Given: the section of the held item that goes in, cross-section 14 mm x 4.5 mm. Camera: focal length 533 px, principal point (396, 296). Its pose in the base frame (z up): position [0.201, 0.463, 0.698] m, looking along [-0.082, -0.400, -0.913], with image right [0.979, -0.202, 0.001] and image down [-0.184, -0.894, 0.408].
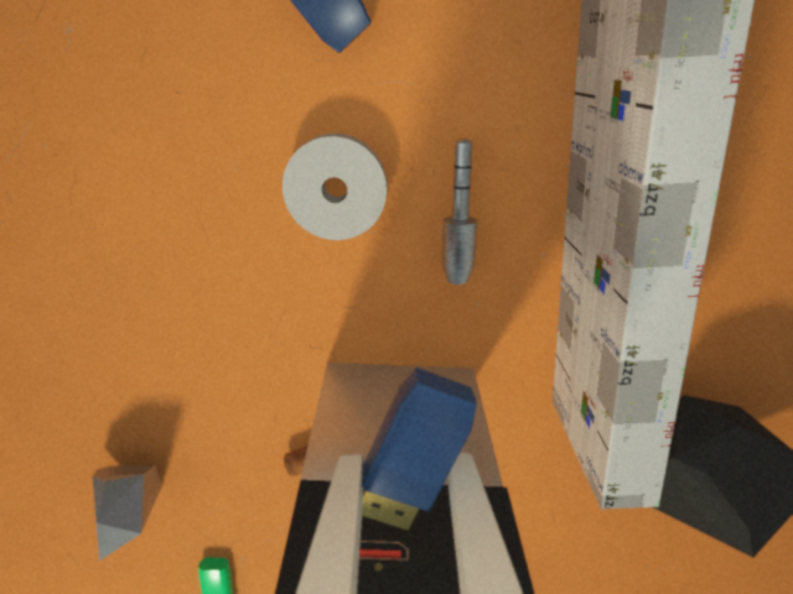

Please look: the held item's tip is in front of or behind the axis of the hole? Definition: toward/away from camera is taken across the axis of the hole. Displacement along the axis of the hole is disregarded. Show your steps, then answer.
Tip at (381, 516), hole at (379, 550)
Gap along the axis ≈ 10.8 mm
Pushed straight in, it lands at (379, 547)
Its miss has a component of 3.1 px away from the viewer
Scale that way ≈ 3.27 px/mm
Offset = 3.1 / 3.27 = 0.9 mm
=> behind
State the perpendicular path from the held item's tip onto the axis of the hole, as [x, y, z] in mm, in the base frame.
[-0.1, 0.0, 0.9]
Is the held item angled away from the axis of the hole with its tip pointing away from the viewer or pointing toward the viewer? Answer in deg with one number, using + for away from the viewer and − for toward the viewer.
-6
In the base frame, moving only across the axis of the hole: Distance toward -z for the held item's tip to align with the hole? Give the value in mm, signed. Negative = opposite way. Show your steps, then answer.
Move to the right ≈ -0.1 mm, along [0.97, -0.25, 0.01]
Move away from the viewer ≈ -0.9 mm, along [0.01, 0.00, -1.00]
z: -0.1 × 0.01 + -0.9 × -1.0 = 0.9 mm
=> -0.9
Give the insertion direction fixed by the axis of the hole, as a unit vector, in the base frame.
[-0.25, -0.97, 0.00]
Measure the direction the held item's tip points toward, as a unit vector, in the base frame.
[-0.56, -0.82, 0.10]
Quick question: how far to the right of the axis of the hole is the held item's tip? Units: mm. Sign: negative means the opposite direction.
0.1
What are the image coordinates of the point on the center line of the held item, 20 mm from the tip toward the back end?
(412, 452)
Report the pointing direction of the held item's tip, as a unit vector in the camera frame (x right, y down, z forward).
[-0.38, 0.88, 0.28]
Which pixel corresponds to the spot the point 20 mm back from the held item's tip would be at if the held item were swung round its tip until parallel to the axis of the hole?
(384, 452)
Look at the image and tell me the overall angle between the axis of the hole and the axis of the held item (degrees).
21
